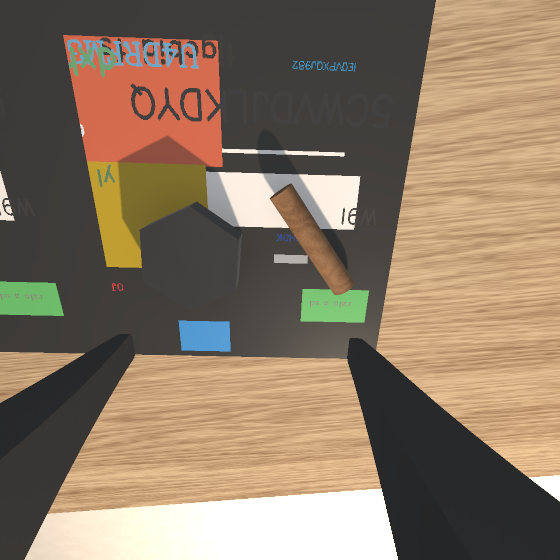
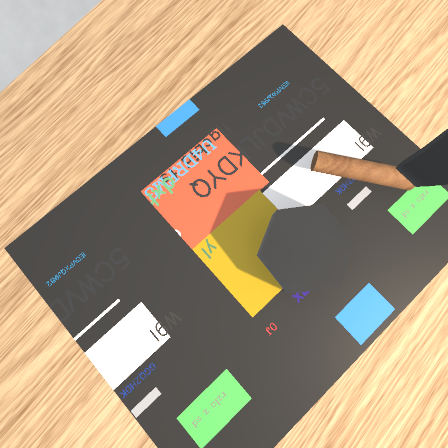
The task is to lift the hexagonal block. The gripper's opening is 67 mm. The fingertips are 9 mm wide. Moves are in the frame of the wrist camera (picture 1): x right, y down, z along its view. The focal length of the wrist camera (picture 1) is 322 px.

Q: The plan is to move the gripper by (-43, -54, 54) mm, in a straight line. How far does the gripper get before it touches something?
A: All the way

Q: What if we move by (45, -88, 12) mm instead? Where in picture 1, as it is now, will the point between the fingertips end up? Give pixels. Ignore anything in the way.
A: (372, 87)

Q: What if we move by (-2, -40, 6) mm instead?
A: (236, 221)

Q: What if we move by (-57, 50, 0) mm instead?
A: (60, 504)

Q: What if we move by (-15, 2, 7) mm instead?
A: (200, 348)

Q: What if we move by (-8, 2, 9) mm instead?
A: (220, 346)

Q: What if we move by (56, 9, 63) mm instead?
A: (366, 337)

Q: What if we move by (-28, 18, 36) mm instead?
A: (186, 371)

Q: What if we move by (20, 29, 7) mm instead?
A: (305, 427)
